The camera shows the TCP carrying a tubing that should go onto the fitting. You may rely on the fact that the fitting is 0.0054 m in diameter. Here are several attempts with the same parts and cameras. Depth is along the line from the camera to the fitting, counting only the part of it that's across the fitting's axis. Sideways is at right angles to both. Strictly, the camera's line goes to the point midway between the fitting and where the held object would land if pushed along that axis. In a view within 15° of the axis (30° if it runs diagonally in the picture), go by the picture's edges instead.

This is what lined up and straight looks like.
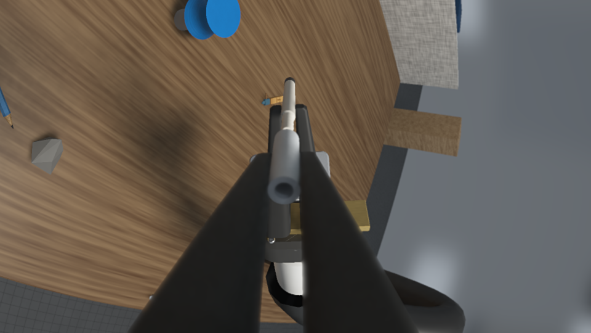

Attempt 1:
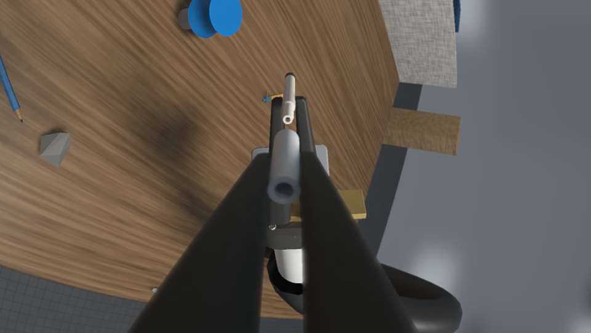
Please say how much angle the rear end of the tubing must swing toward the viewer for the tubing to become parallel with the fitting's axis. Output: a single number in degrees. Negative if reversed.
0
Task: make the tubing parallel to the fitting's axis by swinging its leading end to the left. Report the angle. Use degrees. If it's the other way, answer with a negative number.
0
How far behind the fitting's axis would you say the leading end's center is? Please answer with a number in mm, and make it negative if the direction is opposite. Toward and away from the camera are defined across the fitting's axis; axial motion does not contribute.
0.1
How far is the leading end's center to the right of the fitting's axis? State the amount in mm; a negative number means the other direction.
0.0

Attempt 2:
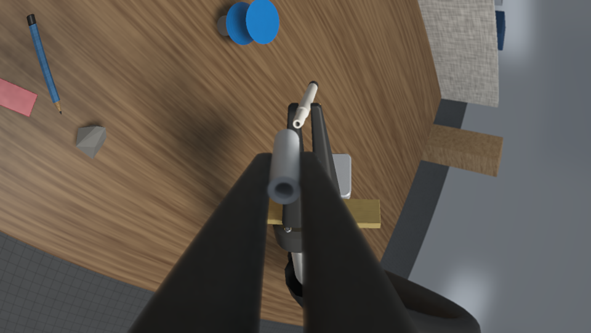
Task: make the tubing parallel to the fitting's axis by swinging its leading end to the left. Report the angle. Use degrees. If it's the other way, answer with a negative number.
-8
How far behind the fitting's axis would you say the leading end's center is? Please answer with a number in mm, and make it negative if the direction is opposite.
-3.2
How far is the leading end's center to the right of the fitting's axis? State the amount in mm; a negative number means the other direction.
-1.6

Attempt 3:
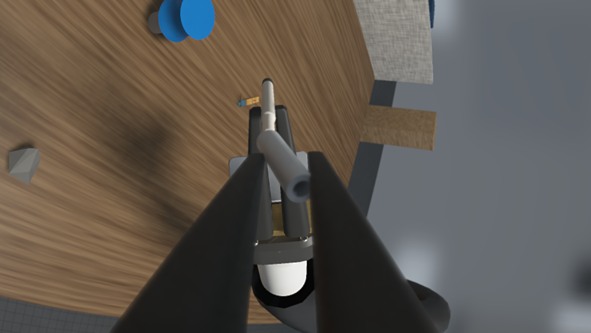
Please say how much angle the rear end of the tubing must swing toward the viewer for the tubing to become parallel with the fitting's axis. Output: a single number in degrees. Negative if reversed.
0
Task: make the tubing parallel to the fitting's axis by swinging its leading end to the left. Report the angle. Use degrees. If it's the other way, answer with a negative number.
-15
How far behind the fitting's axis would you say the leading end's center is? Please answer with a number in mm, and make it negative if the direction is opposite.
0.0
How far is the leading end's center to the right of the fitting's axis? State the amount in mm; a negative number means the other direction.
-0.2

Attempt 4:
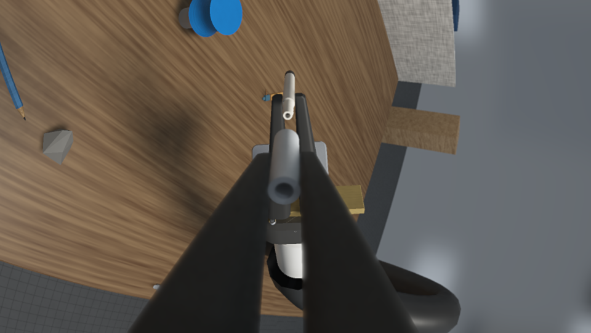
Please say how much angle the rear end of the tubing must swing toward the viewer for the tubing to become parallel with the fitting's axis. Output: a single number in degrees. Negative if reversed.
0
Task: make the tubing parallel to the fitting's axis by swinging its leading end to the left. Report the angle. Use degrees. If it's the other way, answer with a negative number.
0
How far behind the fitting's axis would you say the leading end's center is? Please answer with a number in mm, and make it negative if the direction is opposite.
0.0
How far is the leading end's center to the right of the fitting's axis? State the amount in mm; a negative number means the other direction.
0.0

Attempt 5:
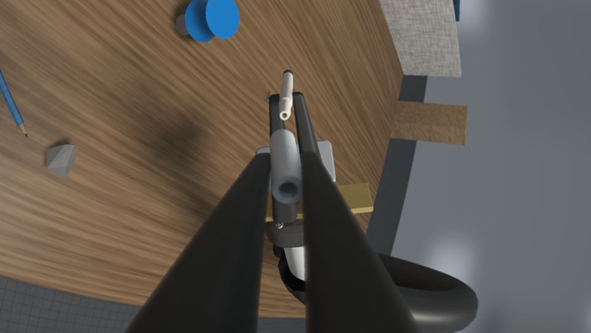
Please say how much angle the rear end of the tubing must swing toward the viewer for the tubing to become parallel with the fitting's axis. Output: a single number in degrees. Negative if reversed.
-1
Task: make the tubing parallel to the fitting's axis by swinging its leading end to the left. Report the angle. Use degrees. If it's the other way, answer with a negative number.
-4
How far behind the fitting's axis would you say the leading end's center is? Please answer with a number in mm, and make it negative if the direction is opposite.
2.2
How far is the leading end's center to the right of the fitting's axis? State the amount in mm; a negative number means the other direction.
0.0

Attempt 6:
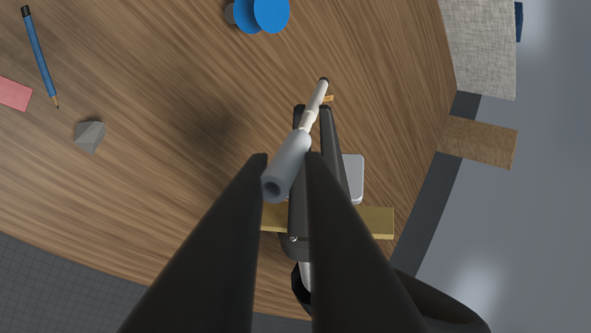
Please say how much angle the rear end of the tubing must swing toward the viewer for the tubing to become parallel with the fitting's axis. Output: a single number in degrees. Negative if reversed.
1
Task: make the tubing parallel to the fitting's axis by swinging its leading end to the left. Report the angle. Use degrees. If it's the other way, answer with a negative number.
3
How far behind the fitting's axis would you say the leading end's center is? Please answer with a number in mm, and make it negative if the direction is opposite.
0.1
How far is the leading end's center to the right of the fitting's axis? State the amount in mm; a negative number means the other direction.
0.1

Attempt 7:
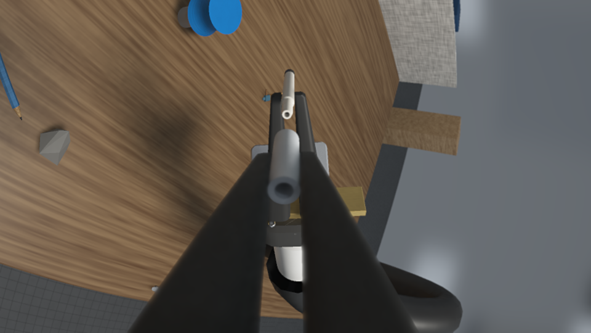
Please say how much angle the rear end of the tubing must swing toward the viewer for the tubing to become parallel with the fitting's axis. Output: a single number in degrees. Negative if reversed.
0
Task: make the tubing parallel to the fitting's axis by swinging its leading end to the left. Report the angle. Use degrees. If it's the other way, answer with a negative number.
0
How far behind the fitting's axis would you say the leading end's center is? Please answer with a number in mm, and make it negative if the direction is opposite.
2.5
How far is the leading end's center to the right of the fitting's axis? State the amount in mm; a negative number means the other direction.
0.5
